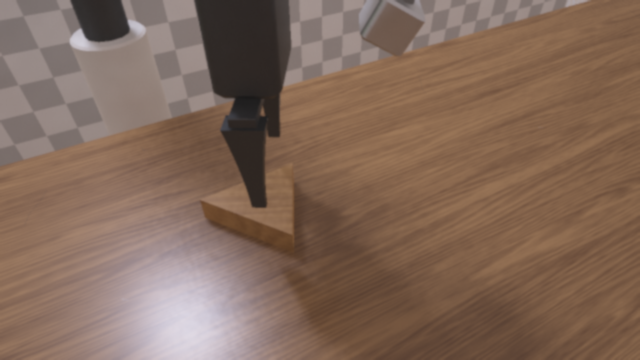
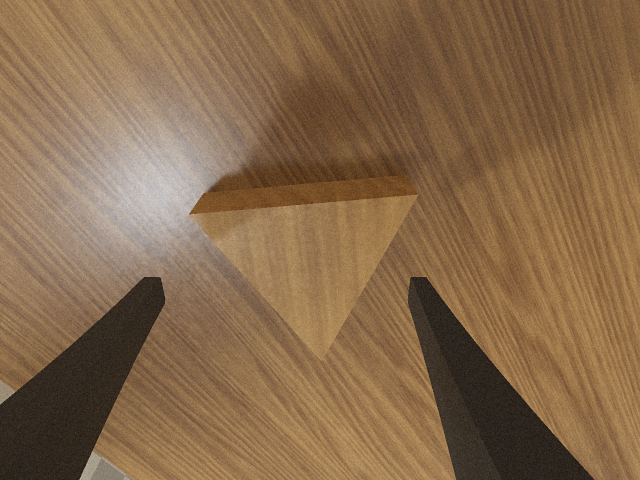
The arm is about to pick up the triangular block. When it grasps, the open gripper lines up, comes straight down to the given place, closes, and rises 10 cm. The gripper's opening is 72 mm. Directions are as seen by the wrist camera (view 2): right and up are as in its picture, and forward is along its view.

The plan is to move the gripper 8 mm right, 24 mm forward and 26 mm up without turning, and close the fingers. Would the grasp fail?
Yes

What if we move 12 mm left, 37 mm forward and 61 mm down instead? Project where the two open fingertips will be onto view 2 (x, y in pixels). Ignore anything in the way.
(167, 435) and (355, 435)

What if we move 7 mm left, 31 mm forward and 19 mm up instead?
(176, 227) and (371, 227)
